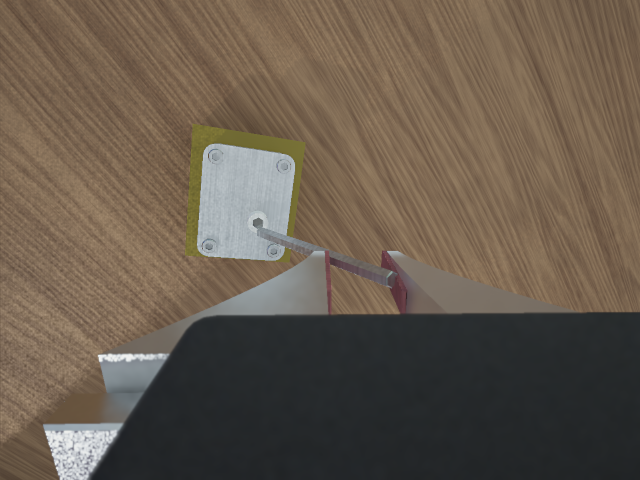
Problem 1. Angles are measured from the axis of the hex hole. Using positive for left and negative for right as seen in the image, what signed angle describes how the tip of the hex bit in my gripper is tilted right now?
22°
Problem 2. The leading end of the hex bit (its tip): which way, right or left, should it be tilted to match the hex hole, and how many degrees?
Right, 22°
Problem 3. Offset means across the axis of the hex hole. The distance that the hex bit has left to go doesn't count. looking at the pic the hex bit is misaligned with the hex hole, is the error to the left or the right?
to the right
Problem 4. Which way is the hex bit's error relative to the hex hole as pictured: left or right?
Right
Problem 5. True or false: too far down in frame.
True
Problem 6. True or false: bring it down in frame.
False
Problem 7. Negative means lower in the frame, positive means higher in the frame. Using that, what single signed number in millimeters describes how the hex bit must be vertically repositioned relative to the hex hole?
+3.5 mm
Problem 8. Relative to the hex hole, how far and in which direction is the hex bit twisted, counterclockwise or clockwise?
It's twisted 9° counterclockwise.
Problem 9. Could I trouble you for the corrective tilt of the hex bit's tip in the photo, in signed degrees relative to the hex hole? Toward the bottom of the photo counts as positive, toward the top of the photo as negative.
-3°
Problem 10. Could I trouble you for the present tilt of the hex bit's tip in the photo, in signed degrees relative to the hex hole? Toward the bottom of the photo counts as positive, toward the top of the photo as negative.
+3°
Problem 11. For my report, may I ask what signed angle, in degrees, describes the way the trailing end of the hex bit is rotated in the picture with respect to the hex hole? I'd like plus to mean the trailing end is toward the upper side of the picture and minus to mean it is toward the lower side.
+3°
